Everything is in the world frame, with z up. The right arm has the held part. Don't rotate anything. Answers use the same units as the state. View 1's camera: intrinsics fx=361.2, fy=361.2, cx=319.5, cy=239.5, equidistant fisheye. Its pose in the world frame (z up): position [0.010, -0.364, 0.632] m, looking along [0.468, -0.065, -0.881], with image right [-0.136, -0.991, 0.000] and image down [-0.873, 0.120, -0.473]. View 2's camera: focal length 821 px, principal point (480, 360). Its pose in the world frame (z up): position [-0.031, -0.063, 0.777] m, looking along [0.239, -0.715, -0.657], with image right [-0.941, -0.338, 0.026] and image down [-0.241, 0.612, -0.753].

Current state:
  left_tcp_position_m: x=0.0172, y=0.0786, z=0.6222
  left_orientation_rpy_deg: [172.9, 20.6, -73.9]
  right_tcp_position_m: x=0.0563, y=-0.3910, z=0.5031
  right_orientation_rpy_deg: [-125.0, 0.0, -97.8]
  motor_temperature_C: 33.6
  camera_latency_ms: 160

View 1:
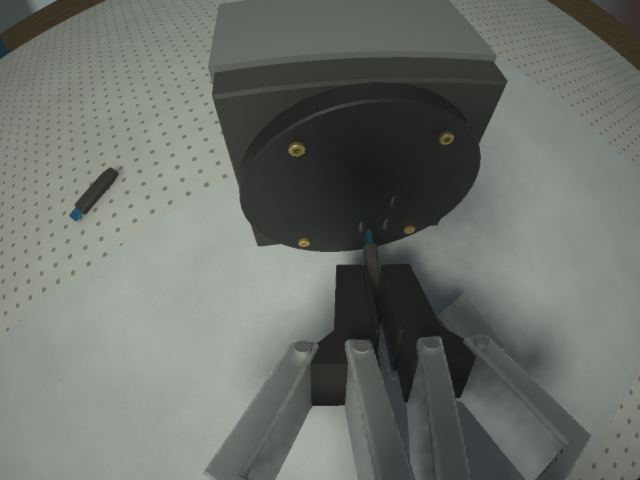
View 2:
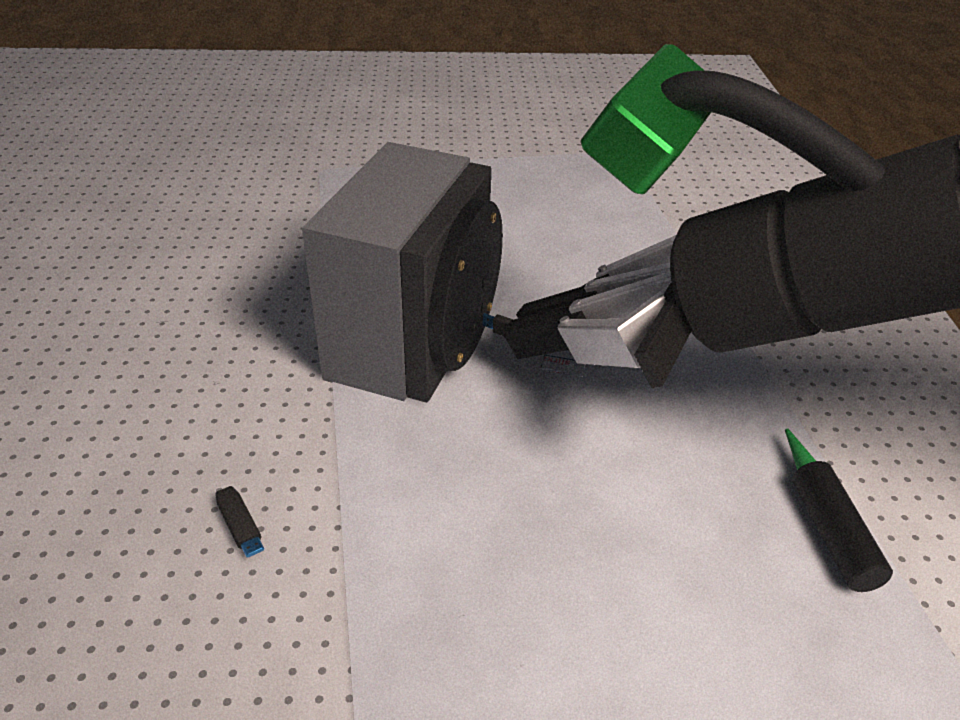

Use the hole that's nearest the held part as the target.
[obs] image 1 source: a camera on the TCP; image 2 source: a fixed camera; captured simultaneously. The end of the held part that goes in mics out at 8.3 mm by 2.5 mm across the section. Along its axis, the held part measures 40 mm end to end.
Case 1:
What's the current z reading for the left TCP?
0.6222 m

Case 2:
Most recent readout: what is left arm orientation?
[172.9, 20.6, -73.9]
